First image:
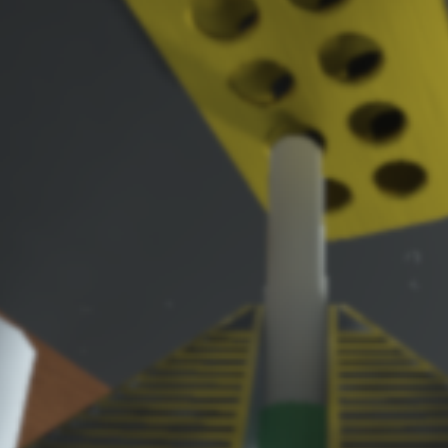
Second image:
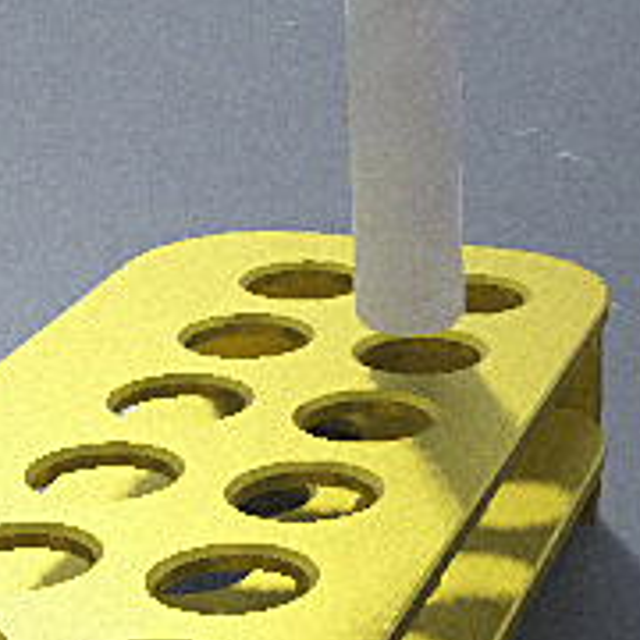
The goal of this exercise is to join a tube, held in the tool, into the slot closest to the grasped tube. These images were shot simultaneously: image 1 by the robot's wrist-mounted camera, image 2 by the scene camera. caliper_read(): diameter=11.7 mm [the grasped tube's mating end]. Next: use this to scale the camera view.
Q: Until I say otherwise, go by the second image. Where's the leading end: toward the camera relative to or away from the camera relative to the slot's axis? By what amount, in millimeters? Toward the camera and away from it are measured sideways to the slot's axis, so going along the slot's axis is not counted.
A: Toward, 1.5 mm
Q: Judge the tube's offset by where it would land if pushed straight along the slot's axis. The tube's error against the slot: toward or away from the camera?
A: Toward
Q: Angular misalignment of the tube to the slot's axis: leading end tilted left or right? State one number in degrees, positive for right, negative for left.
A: 1
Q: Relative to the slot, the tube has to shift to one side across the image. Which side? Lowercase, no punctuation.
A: right
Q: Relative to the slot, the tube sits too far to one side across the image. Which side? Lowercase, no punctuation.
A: left
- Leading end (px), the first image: [295, 152]
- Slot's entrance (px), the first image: [295, 145]
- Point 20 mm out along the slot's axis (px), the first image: [293, 210]
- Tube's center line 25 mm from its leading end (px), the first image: [295, 237]
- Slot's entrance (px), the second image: [420, 350]
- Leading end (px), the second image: [410, 319]
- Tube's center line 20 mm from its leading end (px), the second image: [405, 141]
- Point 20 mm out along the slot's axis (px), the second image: [420, 175]
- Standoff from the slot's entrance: 4.2 mm
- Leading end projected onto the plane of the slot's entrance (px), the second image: [410, 355]
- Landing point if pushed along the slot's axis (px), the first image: [295, 140]
